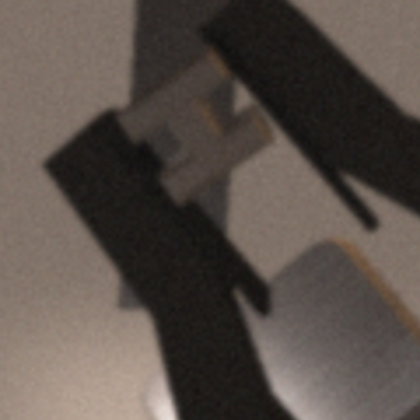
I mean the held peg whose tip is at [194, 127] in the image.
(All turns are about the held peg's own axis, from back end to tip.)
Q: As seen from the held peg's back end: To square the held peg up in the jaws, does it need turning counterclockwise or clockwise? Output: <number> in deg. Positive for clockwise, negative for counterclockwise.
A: 5
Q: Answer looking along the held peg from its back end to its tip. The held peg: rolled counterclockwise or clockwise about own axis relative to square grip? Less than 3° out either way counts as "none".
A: counterclockwise
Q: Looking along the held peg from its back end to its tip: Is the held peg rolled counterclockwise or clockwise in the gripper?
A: counterclockwise
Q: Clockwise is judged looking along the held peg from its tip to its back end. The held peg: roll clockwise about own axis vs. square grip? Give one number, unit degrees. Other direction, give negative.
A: 5
